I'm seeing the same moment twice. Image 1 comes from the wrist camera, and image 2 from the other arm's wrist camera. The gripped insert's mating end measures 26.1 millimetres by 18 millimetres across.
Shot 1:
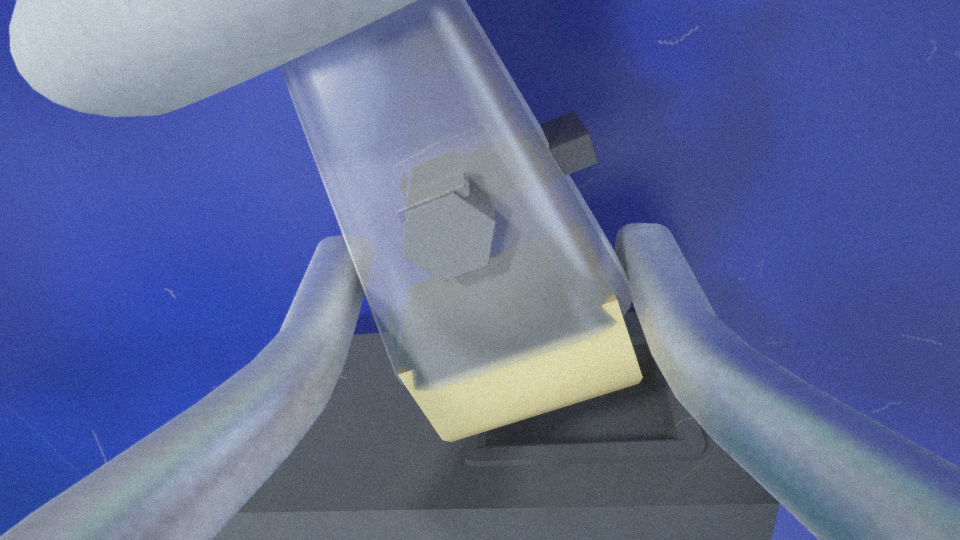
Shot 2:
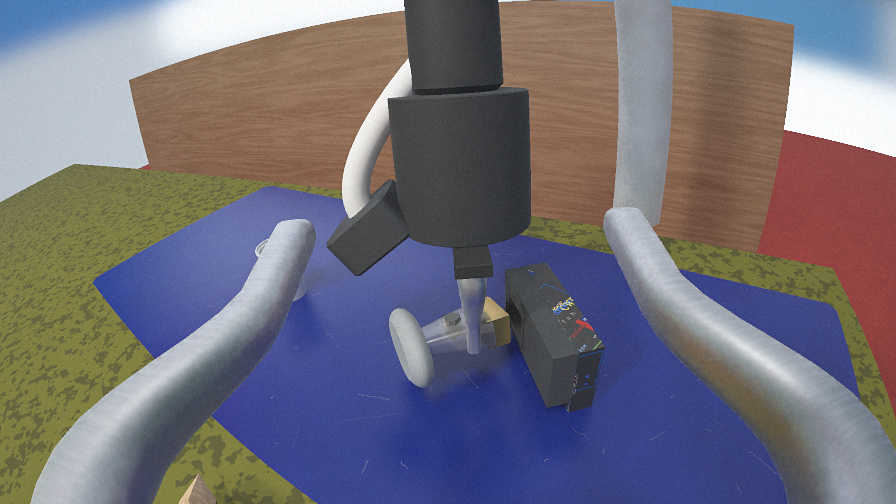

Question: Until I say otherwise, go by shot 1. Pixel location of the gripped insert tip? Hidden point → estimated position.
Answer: [533, 366]
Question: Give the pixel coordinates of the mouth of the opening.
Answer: [574, 387]
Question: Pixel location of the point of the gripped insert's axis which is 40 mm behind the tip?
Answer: [402, 95]
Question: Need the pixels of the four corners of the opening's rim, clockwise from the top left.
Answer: [493, 350], [654, 339], [678, 434], [484, 442]
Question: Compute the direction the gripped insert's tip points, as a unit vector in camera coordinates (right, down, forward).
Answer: [0.38, 0.77, 0.52]
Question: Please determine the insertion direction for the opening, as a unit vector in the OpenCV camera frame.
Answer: [0.19, 0.80, 0.57]
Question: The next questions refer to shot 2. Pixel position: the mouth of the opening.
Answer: [513, 316]
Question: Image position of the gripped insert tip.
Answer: [500, 318]
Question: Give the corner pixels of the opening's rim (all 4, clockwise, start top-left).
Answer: [507, 291], [520, 317], [519, 342], [507, 315]
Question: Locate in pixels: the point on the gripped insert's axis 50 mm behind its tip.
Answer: [417, 344]
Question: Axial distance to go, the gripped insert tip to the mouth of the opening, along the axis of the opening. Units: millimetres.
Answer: 10 mm
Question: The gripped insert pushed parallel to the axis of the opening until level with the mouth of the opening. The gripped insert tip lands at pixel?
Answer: [516, 315]
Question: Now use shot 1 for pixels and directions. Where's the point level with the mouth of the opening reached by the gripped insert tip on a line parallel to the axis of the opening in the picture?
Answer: [541, 412]
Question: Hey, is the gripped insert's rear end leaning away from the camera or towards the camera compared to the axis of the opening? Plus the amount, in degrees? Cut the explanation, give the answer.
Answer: away, 1°
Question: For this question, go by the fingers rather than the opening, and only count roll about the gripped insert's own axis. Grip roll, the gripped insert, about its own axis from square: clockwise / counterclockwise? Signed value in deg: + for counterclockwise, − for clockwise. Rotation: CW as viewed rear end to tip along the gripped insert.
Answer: 3
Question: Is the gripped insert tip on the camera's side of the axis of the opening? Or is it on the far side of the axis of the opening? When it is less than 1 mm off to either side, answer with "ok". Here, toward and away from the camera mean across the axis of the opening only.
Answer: camera's side
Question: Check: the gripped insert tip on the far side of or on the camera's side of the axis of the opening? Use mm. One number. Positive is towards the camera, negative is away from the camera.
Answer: 4
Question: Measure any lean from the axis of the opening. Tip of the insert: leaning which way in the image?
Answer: Right
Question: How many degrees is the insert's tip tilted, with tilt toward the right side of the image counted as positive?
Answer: 11°
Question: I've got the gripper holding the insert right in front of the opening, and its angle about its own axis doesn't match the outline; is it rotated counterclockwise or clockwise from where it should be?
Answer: It's rotated 9° counterclockwise from where it should be.
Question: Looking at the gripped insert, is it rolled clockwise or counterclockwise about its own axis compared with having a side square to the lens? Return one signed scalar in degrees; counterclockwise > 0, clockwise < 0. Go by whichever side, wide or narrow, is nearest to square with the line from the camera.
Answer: -11
